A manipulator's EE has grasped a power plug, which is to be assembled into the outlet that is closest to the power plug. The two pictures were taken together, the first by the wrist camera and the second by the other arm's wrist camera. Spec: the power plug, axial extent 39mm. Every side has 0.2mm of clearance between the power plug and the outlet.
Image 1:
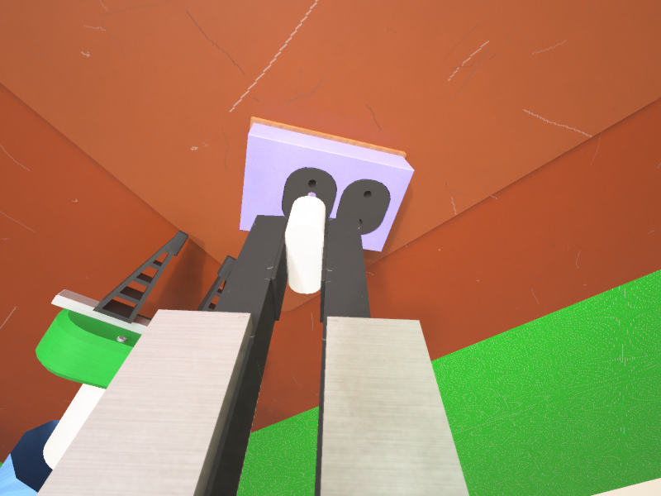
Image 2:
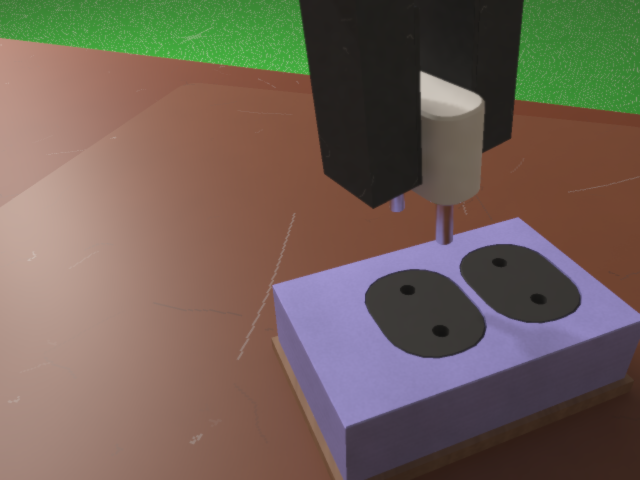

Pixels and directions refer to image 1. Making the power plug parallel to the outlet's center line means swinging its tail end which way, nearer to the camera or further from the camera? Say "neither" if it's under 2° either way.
neither

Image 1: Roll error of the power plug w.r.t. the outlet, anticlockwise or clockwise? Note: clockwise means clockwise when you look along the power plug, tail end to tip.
anticlockwise

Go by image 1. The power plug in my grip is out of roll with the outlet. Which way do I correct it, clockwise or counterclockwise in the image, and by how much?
Clockwise, by 11.6°.

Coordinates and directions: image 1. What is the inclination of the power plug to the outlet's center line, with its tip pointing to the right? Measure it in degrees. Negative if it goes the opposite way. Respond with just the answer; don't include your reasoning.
6.0

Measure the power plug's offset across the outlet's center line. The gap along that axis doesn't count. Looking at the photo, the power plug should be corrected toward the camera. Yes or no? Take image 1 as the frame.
No

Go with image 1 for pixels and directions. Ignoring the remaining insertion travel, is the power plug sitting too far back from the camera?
No.
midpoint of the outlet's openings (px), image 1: (309, 198)
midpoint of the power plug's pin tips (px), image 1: (311, 213)
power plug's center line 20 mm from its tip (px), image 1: (308, 235)
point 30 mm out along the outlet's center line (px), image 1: (310, 225)
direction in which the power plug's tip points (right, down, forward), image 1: [0.02, -0.57, 0.82]
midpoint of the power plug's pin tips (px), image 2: (419, 224)
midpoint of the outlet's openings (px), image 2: (423, 309)
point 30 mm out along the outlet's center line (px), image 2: (431, 223)
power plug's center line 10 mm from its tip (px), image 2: (418, 193)
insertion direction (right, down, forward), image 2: [0.04, 0.81, 0.58]
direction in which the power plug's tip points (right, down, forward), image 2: [0.13, 0.77, 0.62]
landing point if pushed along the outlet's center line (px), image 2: (414, 299)
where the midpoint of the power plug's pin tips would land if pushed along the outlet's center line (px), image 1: (310, 190)
